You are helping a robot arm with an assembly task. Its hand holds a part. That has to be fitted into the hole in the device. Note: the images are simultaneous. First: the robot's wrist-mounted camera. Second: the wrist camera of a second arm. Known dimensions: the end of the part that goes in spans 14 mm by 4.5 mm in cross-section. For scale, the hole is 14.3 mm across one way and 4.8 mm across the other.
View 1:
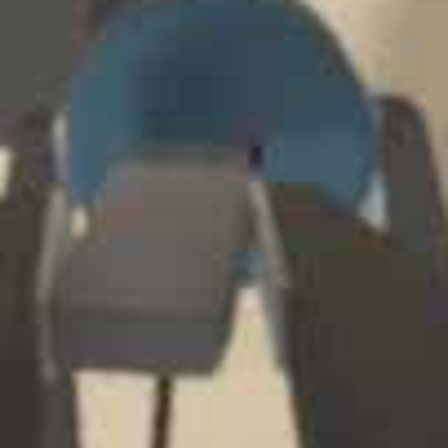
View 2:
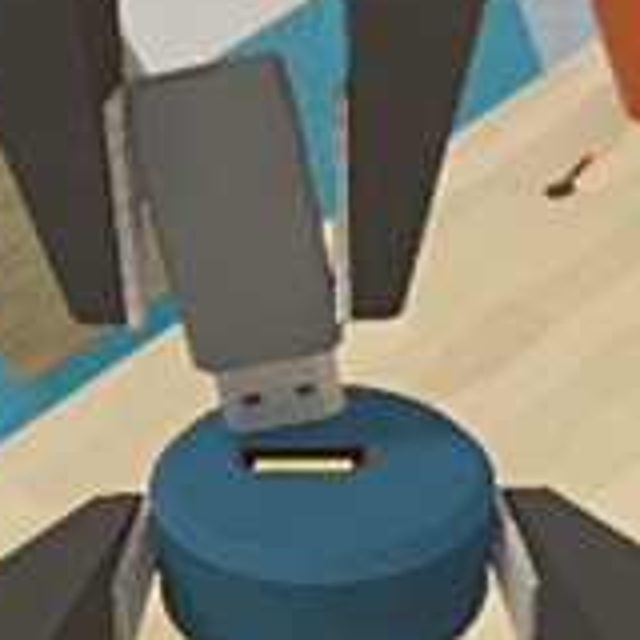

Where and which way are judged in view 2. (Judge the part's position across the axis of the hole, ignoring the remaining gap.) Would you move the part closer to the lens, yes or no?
Yes
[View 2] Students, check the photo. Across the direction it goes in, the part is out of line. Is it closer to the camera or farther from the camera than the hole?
Farther
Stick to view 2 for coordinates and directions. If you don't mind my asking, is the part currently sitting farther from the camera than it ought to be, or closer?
farther
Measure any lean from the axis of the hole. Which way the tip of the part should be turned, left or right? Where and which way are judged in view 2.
It should be turned to the left.
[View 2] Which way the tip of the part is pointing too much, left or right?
It points too much to the right.
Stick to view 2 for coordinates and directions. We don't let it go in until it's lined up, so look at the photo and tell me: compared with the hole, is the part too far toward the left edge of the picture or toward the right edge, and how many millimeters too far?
Toward the left edge, 1.8 mm
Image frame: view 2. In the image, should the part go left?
No
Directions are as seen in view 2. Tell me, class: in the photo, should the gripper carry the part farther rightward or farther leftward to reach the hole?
It should carry it farther rightward.
